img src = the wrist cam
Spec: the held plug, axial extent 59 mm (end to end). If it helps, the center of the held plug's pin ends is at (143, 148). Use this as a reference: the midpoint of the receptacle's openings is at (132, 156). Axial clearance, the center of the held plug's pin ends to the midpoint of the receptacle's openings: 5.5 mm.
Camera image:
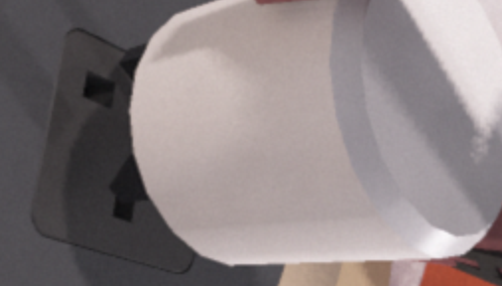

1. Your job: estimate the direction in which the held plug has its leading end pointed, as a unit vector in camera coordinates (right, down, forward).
[-0.63, 0.15, 0.76]
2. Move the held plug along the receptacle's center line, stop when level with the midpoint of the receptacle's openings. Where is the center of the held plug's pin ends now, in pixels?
(122, 149)
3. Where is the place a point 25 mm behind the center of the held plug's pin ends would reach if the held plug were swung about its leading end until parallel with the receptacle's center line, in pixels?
(256, 141)
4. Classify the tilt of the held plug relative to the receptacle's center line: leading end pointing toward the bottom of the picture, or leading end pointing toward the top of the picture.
down
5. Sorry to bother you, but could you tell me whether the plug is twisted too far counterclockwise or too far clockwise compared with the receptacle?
Clockwise
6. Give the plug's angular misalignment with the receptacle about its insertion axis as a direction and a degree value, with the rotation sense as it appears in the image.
clockwise 29 deg
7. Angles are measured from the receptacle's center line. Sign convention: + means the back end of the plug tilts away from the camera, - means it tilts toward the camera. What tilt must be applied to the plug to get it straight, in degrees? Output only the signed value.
+4
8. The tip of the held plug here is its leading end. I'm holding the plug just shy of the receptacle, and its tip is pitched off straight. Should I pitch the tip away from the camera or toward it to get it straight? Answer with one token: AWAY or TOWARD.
TOWARD
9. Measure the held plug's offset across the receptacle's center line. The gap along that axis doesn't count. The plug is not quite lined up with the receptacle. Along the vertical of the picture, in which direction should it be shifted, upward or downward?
Downward
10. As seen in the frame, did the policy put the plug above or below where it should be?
Above
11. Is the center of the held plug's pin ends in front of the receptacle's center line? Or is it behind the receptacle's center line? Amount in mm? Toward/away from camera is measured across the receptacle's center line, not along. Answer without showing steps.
3 mm in front
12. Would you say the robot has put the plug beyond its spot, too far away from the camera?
No
